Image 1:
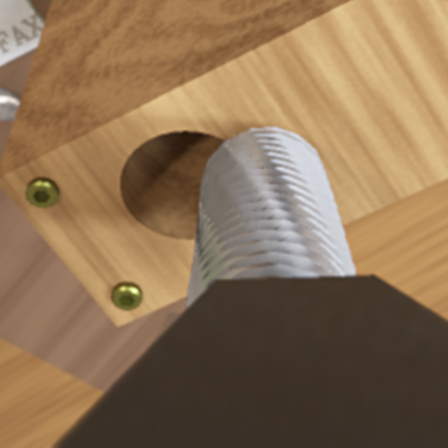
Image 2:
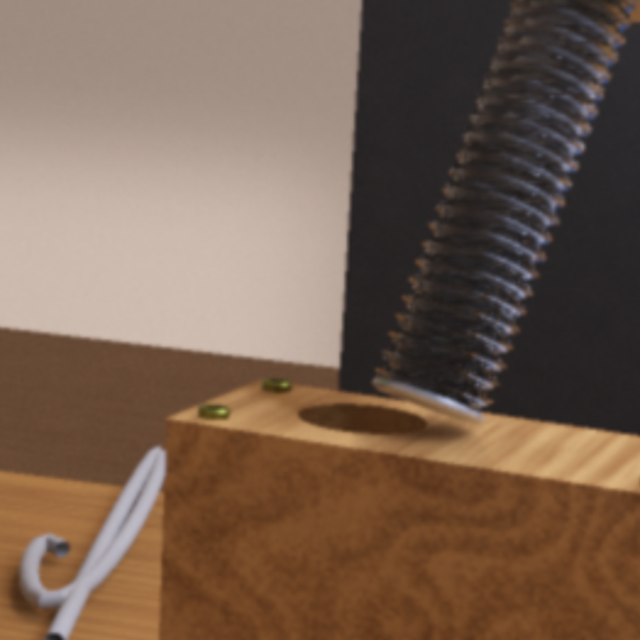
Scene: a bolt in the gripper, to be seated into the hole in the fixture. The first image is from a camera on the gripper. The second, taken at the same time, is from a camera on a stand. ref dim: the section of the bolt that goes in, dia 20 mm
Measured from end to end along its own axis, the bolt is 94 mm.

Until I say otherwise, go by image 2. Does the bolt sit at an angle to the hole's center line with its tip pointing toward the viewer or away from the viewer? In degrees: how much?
Toward, 16°

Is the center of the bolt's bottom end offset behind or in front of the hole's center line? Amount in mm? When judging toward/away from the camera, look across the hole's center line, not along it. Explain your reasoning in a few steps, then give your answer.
Image 2: tip at [427, 406], hole at [362, 418]
Image 1: tip at [265, 190], hole at [187, 186]
Let g be the gap along the axis, d the offset away from image 2's camera, and s the offset to the right in image 2
s ≈ 10.4 mm
In image 2 it looks 2.7 mm out along the axis: 0.97 g + 0.23 d = 2.7
In image 1 it looks 12.0 mm across the axis (right is positive): -0.79 d + 0.61 s = 12.0
Solving: g = 4.5 mm, d = -7.2 mm
Answer: In front, 7.2 mm

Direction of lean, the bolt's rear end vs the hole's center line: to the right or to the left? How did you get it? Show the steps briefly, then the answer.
Tip at [427, 406]
50 mm back along its center line: [531, 122]
If it were straight, that would be at [450, 93]
The difference has a component of 86.7 px to the right
At about 6.26 px/mm, that's 86.7 / 6.26 = 13.8 mm
Its rear end leans asin(13.8 / 50) = 16° that way, so its tip points to the left
Answer: Right
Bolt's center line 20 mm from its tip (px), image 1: [268, 240]
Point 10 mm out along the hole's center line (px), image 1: [185, 232]
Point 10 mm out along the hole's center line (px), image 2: [366, 359]
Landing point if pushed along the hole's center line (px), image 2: [425, 433]
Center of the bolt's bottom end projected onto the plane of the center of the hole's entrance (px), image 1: [264, 170]
